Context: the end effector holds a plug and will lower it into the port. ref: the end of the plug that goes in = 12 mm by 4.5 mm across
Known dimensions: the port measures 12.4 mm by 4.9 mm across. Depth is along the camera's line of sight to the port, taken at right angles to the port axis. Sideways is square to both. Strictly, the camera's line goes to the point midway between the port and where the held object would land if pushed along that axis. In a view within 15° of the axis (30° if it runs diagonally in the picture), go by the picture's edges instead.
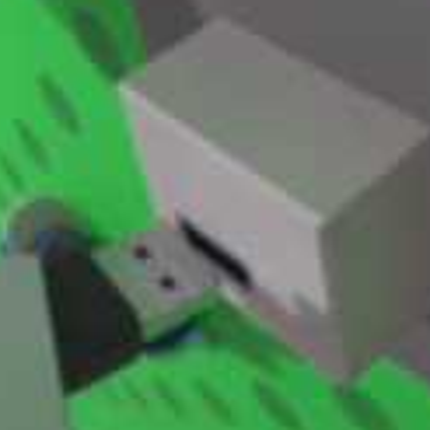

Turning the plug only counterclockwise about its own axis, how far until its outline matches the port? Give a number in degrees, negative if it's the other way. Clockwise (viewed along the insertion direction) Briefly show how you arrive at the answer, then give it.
Across its leading end, its midline runs from (163, 226) to (222, 290)
Matched to the port, that would run from (163, 233) to (222, 283)
So it's rolled about 13° clockwise
Final answer: +13
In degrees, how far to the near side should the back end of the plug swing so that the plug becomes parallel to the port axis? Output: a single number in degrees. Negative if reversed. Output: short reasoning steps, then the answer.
If it were straight, the plug would be seen about 72° from end-on
It's seen about 66° from end-on
Its back end leans 72 - 66 = 6° to the near side, so its leading end points to the far side
Final answer: -6
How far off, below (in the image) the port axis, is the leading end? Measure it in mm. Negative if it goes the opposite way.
-1.4
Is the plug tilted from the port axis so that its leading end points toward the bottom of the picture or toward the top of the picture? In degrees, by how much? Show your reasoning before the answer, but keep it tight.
Leading end at (192, 258)
10 mm back along its center line: (123, 293)
If it were straight, that would be at (126, 303)
The difference has a component of 10.0 px toward the top of the picture
At about 8.28 px/mm, that's 10.0 / 8.28 = 1.2 mm
Its back end leans asin(1.2 / 10) = 7° that way, so its leading end points toward the bottom of the picture
Final answer: down, 7°
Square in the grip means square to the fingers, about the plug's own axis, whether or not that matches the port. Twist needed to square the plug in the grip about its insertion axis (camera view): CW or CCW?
CCW
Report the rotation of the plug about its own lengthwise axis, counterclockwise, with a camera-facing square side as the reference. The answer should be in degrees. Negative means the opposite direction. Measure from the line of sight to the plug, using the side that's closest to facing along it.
+28
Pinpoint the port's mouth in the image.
(215, 255)
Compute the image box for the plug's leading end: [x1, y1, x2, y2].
[162, 215, 224, 301]
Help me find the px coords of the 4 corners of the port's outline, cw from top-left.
(180, 216), (247, 268), (252, 294), (187, 242)
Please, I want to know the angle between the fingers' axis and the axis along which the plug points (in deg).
57°
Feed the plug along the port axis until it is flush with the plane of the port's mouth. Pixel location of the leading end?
(201, 251)
